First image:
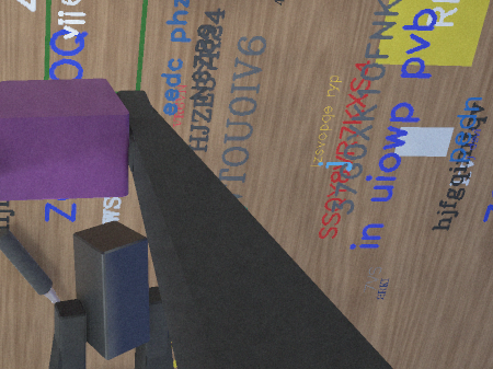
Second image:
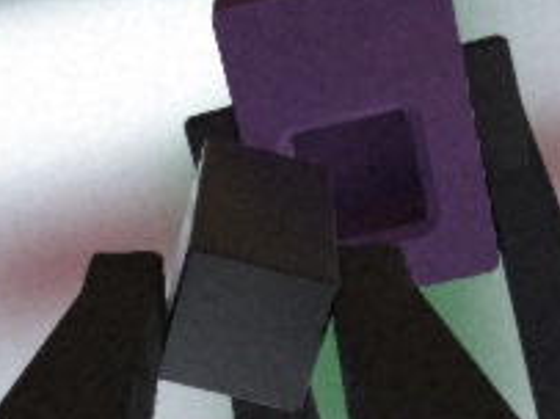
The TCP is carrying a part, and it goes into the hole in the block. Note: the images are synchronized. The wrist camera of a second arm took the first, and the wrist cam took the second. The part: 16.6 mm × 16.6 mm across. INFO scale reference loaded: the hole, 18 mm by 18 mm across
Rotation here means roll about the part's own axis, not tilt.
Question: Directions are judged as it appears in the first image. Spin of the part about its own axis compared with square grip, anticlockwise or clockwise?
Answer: anticlockwise
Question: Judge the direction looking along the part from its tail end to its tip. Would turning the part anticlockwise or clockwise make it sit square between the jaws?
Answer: anticlockwise
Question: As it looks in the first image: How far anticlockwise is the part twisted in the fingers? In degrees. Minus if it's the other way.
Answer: +16
